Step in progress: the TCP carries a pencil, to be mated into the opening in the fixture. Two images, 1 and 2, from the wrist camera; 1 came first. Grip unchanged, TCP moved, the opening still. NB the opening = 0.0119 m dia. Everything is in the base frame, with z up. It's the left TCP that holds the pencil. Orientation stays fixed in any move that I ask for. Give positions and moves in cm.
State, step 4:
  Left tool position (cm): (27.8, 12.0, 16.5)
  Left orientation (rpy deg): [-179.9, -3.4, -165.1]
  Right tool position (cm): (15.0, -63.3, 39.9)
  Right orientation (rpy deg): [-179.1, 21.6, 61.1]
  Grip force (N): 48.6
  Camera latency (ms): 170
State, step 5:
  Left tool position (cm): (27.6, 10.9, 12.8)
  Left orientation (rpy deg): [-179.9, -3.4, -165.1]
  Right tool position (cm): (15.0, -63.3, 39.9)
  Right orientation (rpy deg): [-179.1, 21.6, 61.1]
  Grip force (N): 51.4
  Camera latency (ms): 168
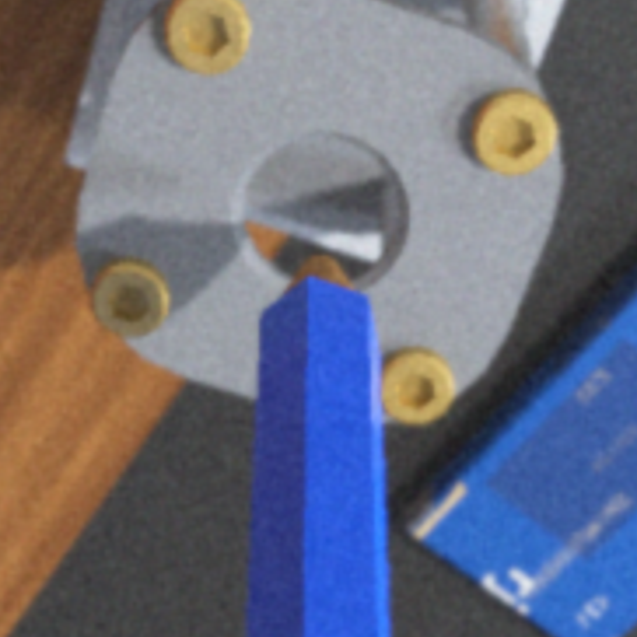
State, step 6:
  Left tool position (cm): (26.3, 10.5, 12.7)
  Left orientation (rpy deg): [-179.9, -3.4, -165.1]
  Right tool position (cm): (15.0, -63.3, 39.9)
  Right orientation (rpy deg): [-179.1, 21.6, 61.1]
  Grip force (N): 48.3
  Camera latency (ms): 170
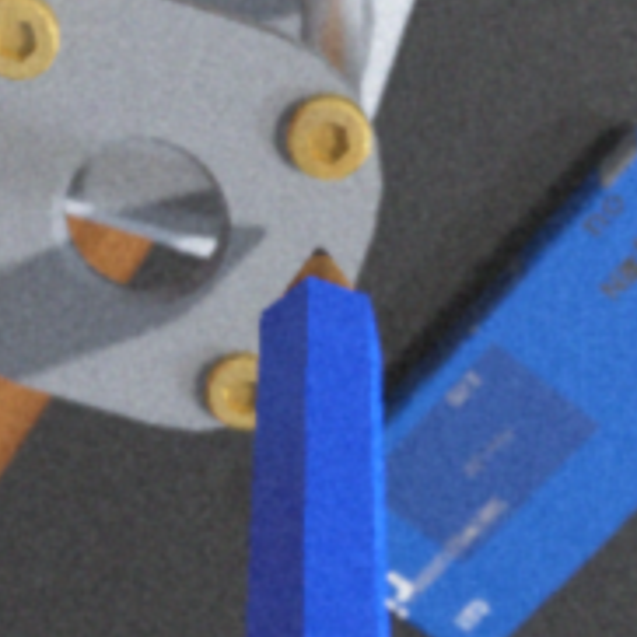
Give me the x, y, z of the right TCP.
(15.0, -63.3, 39.9)
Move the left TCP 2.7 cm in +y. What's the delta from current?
(0.0, 2.7, 0.0)
